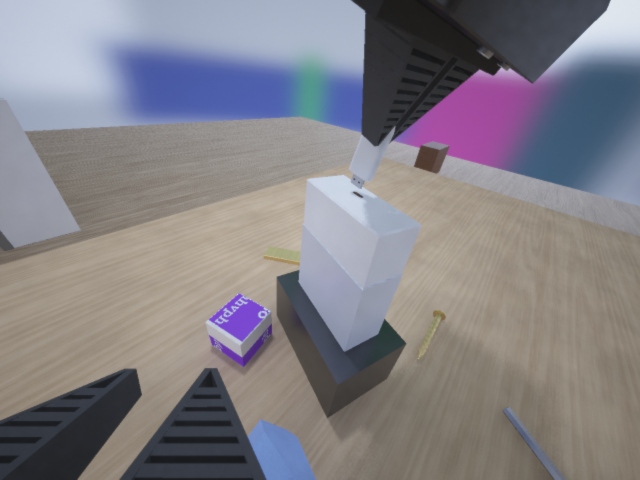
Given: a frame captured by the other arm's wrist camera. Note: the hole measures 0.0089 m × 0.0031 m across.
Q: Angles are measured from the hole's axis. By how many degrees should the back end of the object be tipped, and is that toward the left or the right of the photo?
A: 11°, toward the left.
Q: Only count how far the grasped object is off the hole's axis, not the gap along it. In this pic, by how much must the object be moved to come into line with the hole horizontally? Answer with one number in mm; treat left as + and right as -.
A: -2.3 mm
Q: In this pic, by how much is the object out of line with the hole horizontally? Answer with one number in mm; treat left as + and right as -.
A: +2.3 mm
